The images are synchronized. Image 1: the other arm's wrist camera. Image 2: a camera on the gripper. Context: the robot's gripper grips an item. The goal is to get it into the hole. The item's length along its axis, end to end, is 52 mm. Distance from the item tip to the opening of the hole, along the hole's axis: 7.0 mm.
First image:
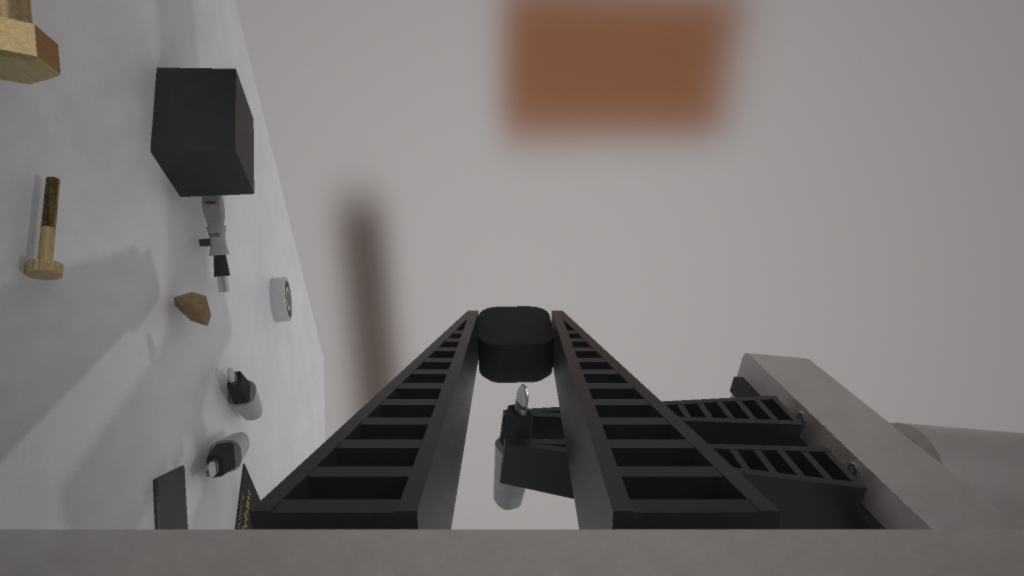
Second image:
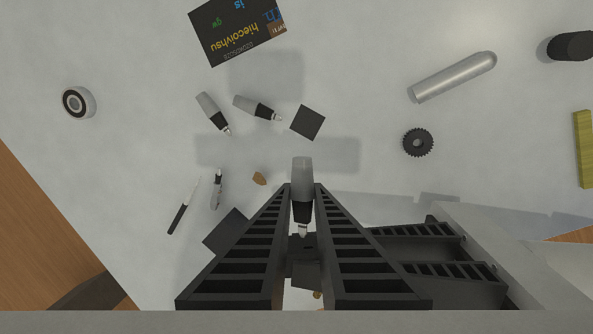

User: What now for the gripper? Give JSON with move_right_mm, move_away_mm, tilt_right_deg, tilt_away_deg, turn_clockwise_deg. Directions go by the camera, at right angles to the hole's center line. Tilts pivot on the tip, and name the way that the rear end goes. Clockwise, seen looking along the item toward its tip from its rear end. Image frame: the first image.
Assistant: {"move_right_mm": 1.2, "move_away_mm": -3.1, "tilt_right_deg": 7, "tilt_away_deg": 4, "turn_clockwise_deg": -27}
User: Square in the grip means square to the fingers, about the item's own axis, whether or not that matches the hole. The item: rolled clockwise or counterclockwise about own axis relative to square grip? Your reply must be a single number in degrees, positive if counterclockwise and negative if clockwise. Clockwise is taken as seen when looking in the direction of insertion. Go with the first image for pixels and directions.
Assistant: -27
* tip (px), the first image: (524, 385)
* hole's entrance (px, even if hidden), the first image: (527, 374)
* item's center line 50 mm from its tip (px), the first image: (508, 495)
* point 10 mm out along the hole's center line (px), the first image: (527, 397)
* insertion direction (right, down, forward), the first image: [0.01, -0.92, -0.40]
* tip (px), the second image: (302, 237)
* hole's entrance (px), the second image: (308, 247)
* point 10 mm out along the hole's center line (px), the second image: (307, 233)
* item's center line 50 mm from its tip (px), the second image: (302, 161)
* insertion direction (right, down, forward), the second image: [0.07, 0.94, 0.34]
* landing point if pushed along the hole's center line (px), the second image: (303, 246)
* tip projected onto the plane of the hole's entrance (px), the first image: (524, 369)
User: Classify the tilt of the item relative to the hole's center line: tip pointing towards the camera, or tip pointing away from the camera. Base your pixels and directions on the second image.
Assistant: towards
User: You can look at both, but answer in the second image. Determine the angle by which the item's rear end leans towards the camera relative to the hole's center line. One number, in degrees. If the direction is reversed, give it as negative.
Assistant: -7
